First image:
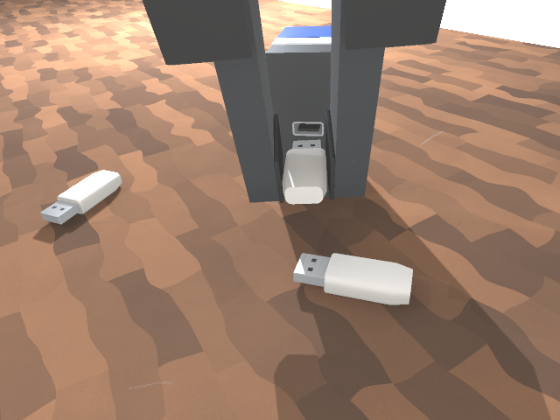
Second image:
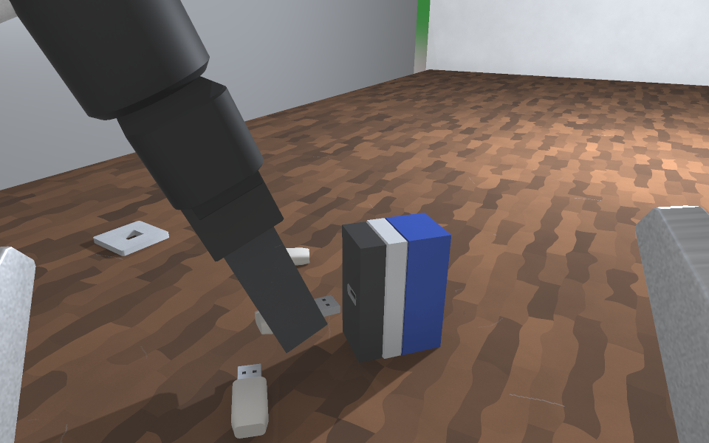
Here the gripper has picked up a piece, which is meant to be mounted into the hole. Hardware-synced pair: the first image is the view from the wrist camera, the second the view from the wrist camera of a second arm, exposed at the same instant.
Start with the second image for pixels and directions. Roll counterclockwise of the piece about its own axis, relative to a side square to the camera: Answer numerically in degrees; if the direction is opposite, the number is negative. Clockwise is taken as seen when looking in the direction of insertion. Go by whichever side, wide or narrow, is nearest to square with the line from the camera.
-34
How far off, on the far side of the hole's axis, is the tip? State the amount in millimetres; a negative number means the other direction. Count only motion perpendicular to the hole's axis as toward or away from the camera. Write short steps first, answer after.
The second image: tip at (335, 303), hole at (351, 294)
The first image: tip at (307, 144), hole at (308, 128)
Let g be the gap along the axis, d the offset away from the second image's camera, and s the offset downward in the second image
s ≈ 3.3 mm
In the second image it looks 9.1 mm out along the axis: 0.96 g + 0.27 d = 9.1
In the first image it looks 6.5 mm out along the axis: 0.42 g + 0.73 d + 0.55 s = 6.5
Solving: g = 9.2 mm, d = 1.2 mm
Final answer: 1.2
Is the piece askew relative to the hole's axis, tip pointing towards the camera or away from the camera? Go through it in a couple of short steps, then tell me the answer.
If it were straight, the piece would be seen about 76° from end-on
It's seen about 71° from end-on
Its tail end leans 76 - 71 = 5° towards the camera, so its tip points away from the camera
Final answer: Away
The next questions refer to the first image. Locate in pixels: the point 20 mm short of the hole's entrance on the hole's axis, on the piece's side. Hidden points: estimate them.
(301, 148)
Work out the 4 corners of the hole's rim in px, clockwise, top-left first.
(294, 123), (322, 123), (322, 134), (294, 133)
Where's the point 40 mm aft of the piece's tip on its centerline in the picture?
(304, 192)
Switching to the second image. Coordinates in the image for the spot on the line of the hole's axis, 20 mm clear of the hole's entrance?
(315, 300)
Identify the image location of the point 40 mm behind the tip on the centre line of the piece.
(261, 322)
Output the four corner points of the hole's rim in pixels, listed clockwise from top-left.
(348, 284), (355, 296), (355, 304), (348, 292)
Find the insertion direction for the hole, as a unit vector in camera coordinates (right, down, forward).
[0.95, -0.13, 0.29]
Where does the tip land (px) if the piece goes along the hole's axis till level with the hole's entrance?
(352, 300)
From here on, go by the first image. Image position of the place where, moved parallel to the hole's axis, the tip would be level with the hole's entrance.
(309, 136)
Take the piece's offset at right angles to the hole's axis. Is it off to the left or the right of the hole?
right
